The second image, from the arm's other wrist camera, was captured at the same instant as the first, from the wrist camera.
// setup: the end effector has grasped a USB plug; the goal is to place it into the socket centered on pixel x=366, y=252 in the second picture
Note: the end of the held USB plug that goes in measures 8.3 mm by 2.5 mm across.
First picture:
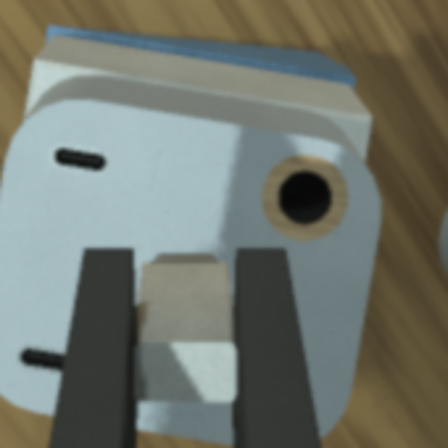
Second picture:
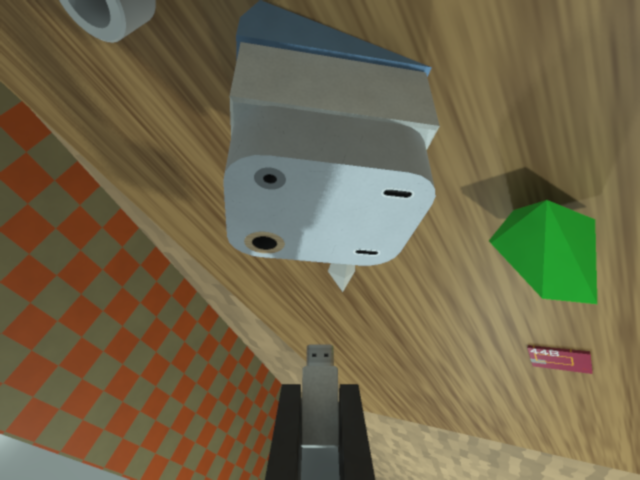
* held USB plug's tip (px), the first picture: (184, 262)
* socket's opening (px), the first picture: (80, 159)
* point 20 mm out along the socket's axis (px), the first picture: (65, 200)
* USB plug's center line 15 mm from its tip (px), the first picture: (184, 315)
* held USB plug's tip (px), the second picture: (320, 345)
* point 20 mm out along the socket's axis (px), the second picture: (370, 303)
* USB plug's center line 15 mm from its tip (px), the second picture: (320, 397)
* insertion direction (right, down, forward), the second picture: [0.00, -0.84, 0.54]
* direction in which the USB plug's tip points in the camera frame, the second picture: [0.00, -0.84, 0.54]
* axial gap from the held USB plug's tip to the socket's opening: 35.3 mm
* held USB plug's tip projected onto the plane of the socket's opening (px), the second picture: (320, 248)
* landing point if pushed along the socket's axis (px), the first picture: (184, 175)

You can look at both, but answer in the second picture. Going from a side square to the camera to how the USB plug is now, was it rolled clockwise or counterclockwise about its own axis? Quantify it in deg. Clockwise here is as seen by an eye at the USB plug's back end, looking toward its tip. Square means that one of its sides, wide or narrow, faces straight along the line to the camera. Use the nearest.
0 deg

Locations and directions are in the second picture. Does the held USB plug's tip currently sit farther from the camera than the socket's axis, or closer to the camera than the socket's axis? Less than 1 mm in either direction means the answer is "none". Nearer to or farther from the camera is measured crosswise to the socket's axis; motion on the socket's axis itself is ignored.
closer

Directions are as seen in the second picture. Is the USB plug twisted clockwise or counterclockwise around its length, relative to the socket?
counterclockwise
